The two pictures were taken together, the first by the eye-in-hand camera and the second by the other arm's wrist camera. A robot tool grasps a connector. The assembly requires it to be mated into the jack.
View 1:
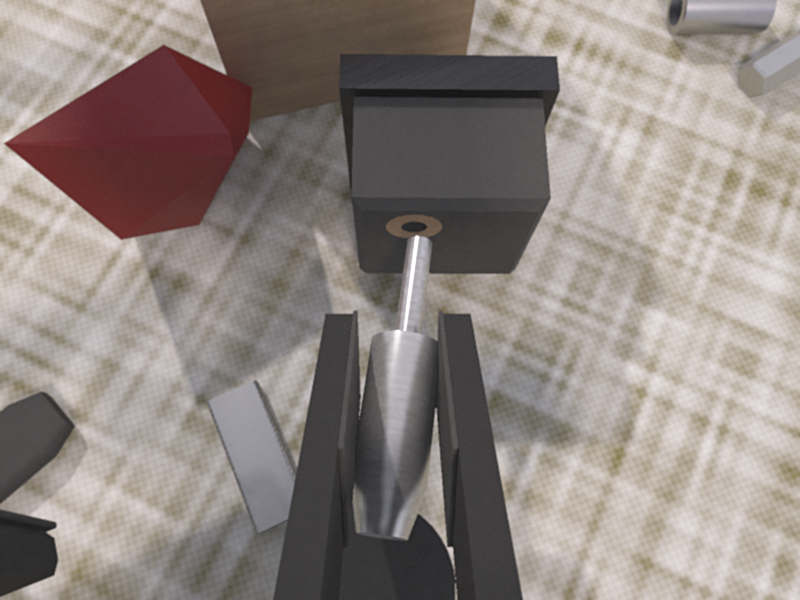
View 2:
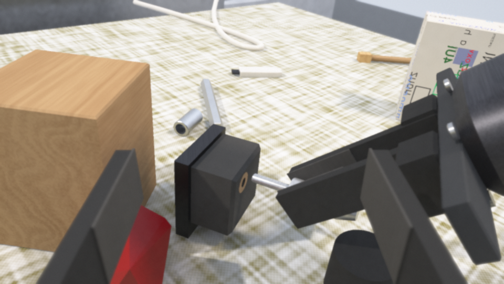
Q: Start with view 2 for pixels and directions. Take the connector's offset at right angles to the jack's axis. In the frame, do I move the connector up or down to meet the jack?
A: down

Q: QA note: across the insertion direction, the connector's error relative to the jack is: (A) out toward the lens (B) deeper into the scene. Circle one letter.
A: A

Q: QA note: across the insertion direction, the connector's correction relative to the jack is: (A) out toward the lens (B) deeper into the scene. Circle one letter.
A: B

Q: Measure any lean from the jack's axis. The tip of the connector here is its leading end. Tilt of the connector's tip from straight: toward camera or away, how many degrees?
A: Away, 9°

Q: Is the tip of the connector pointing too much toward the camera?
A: No

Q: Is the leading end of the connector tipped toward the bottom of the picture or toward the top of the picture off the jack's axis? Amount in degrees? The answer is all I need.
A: 1 degree up
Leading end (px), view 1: (420, 239)
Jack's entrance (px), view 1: (414, 226)
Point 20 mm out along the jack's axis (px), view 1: (415, 342)
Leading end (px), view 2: (253, 177)
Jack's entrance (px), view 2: (243, 182)
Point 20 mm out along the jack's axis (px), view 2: (287, 196)
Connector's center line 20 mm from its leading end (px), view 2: (296, 191)
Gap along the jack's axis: 3.9 mm
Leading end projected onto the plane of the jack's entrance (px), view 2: (244, 174)
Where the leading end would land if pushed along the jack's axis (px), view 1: (420, 217)

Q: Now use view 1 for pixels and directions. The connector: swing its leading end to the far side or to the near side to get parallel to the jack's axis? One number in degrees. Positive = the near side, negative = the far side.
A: +5

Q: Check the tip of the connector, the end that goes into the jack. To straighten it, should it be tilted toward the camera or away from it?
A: Toward the camera

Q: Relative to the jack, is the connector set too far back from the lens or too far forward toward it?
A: Too far forward toward the lens, 3.5 mm.

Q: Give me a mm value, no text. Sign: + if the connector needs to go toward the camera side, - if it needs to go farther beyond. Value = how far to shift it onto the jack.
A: -3.5
